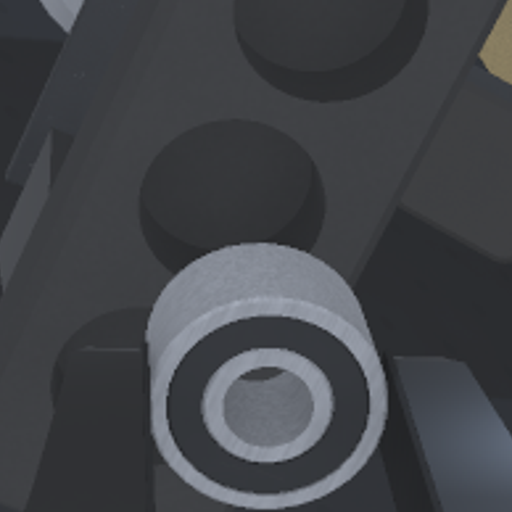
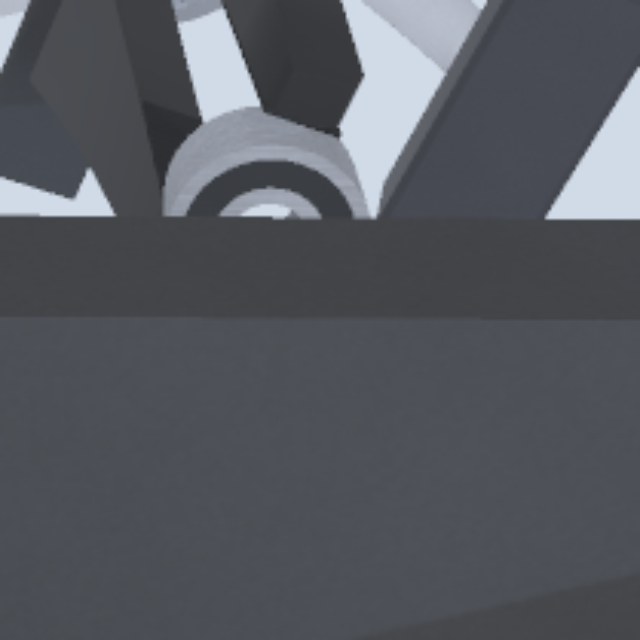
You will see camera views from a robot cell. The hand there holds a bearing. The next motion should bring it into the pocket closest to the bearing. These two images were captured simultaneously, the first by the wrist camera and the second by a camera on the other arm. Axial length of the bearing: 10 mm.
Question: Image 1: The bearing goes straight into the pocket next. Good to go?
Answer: No. Move the bearing 2 mm towards the camera. Then slide it straight in.

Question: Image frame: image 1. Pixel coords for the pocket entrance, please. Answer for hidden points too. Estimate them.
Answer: (231, 207)

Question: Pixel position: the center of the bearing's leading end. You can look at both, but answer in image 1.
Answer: (256, 344)

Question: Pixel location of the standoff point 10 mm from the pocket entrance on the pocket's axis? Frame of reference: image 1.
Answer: (240, 250)

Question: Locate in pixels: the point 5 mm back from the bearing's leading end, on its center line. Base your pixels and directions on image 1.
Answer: (262, 375)

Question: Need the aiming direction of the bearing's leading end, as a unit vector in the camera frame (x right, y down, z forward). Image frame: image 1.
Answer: [0.02, -0.24, 0.97]

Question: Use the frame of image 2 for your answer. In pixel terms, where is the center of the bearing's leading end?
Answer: (268, 238)

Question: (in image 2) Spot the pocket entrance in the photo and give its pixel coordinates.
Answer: (314, 392)

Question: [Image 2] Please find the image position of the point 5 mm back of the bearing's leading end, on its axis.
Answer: (264, 214)

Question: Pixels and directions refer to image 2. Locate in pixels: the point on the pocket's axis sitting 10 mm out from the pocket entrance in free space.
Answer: (302, 326)

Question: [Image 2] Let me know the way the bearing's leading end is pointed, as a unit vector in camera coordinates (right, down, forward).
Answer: [0.01, 0.34, -0.94]

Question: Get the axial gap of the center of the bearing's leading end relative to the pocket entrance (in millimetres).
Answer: 24 mm

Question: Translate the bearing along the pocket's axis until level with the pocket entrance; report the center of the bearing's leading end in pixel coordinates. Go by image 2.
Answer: (293, 384)

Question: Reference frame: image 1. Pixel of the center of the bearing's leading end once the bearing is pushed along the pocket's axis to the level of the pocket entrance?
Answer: (231, 223)

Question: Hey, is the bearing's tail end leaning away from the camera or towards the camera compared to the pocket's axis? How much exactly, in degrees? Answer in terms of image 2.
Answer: away, 0.5°
